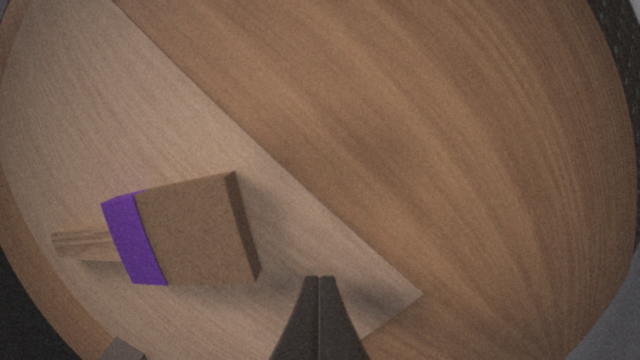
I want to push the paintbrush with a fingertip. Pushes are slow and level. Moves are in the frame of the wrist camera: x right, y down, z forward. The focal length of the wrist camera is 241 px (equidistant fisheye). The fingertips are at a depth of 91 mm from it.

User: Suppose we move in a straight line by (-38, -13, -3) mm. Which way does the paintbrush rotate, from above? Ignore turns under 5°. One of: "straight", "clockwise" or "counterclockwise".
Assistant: straight

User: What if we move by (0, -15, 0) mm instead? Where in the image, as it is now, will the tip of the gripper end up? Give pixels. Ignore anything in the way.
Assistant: (319, 251)
